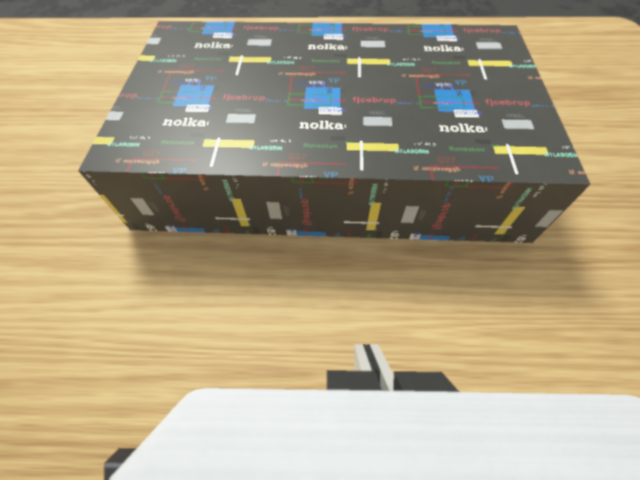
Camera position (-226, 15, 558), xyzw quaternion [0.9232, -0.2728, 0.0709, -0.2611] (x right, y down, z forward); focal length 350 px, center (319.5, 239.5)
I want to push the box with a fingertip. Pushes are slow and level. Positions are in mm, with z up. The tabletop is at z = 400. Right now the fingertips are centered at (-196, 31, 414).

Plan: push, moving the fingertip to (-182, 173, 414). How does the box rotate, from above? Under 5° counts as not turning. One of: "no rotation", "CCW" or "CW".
CW

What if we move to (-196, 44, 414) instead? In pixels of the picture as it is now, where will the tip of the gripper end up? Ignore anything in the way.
(347, 338)

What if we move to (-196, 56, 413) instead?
(330, 315)

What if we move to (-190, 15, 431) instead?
(414, 387)
